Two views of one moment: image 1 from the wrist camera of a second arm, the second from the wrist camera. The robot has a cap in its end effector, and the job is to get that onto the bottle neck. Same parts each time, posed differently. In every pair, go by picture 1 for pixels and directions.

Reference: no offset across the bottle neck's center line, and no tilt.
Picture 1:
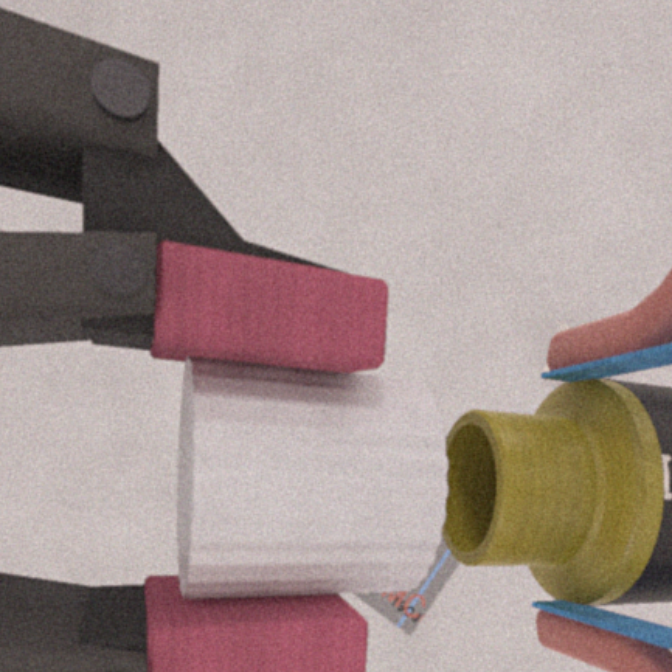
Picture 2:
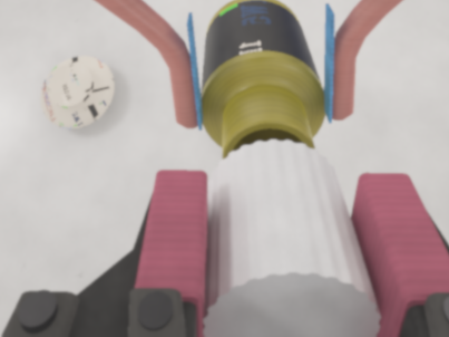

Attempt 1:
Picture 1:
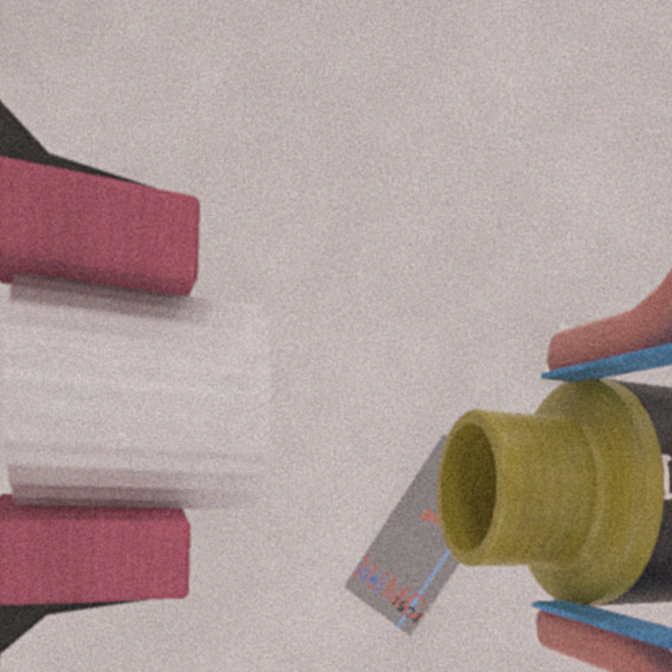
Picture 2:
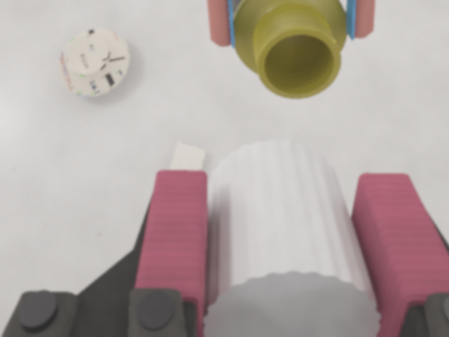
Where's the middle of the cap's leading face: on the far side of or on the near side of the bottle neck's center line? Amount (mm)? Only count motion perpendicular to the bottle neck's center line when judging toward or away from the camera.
Far side, 14.3 mm
